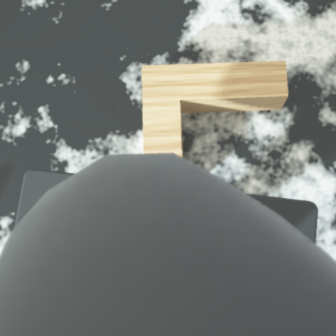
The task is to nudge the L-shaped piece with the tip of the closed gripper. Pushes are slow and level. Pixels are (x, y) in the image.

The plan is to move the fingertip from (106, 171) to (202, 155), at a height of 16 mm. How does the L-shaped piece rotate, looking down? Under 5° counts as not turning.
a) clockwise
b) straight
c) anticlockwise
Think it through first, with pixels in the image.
In the image, it goes mostly right.
The center of mass is at (195, 111).
The push's line passes below the center of mass.
Pushing right, below the center of mass, turns it counterclockwise.
Answer: c
